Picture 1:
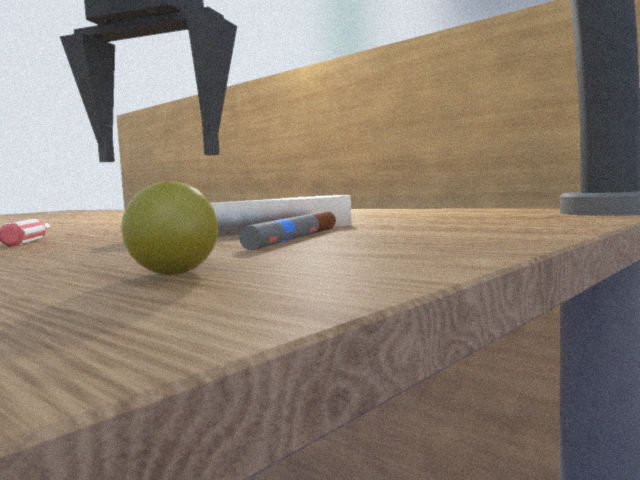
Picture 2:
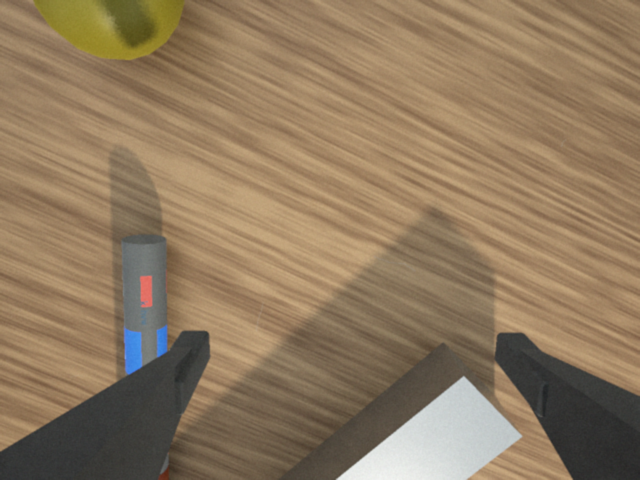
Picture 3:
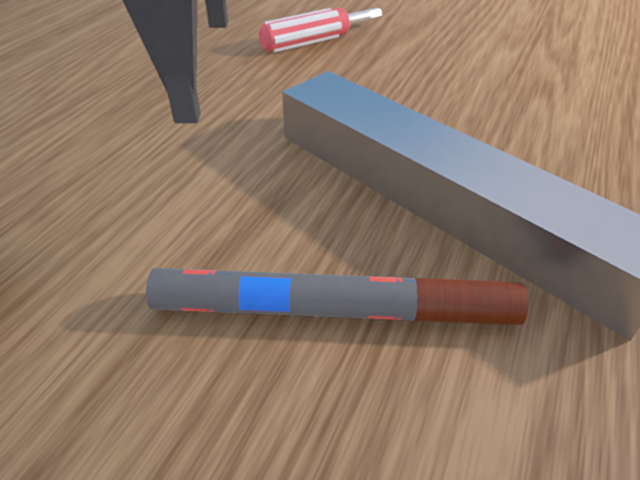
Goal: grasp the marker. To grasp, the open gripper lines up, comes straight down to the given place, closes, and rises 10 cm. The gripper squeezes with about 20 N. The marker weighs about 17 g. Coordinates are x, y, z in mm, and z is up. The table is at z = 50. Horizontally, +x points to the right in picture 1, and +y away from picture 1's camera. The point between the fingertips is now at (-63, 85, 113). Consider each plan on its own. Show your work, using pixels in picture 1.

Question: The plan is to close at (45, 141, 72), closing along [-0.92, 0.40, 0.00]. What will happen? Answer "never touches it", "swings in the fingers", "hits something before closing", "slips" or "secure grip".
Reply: Open fingertips: (272, 207) and (360, 205)
Their height above the table: 22 mm
Way in: clear.
Between the pads: nothing. They close 6 mm short of it.
Answer: never touches it

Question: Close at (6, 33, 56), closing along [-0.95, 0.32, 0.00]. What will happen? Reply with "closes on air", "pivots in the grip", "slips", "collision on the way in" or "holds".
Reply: Open fingertips: (194, 244) and (309, 243)
Their height above the table: 6 mm
Way in: clear.
Between the pads: nothing. They close 9 mm to the side of it.
Answer: closes on air

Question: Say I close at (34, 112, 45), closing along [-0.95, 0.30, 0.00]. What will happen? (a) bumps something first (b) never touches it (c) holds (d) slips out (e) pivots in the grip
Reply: Open fingertips: (255, 244) and (351, 243)
Their height above the table: -5 mm
Way in: a finger hits the table at (245, 239).
Answer: a
